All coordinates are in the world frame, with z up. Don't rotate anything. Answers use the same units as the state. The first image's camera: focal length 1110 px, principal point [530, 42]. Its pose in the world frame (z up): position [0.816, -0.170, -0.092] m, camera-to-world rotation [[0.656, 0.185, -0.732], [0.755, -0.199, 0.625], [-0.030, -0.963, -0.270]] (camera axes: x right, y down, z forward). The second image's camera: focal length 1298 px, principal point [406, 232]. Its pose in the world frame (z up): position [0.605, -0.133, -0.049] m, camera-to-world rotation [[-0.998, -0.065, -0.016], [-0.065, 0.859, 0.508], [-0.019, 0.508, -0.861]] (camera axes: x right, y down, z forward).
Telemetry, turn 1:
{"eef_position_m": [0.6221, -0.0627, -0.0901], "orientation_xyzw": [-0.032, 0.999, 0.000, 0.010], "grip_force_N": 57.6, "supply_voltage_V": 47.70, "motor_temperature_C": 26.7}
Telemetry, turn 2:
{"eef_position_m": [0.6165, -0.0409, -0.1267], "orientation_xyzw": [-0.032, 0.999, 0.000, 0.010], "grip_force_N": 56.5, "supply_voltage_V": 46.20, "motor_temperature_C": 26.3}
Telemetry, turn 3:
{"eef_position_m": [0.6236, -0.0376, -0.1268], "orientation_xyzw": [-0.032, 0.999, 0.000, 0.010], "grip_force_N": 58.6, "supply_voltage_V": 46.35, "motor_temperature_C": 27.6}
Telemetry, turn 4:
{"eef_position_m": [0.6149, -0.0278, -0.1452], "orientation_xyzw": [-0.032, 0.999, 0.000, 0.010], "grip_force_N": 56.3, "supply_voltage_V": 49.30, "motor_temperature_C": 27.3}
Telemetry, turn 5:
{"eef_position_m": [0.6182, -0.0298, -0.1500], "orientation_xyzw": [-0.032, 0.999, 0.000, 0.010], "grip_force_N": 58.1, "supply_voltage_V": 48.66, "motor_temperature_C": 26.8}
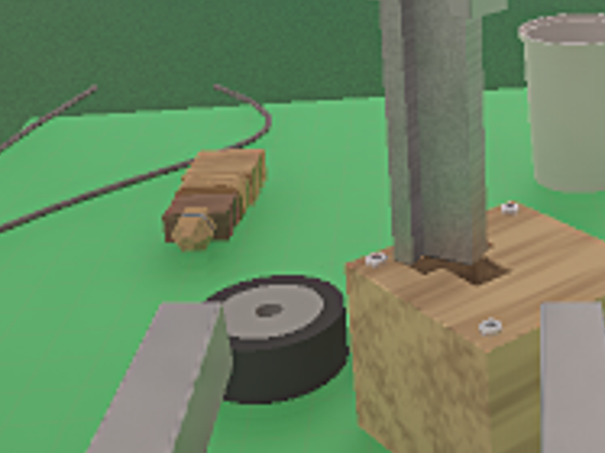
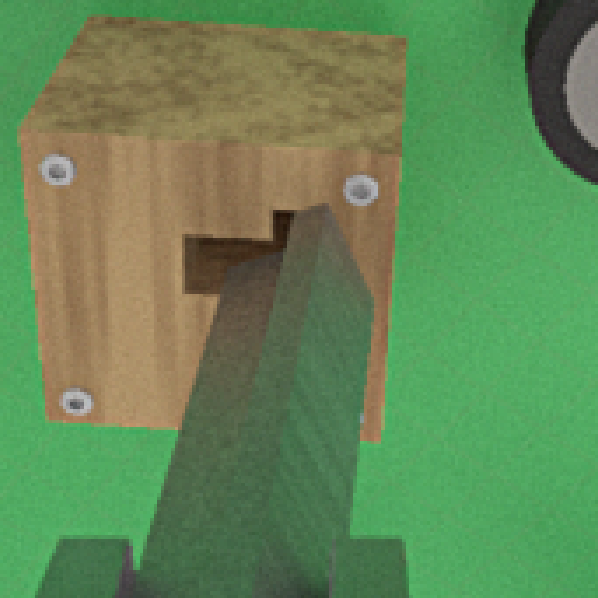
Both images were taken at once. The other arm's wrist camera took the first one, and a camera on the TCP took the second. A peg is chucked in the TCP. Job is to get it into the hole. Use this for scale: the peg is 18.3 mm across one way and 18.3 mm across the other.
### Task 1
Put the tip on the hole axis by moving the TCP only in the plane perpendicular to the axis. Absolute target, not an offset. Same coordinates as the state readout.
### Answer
[0.6245, -0.0285, -0.1500]
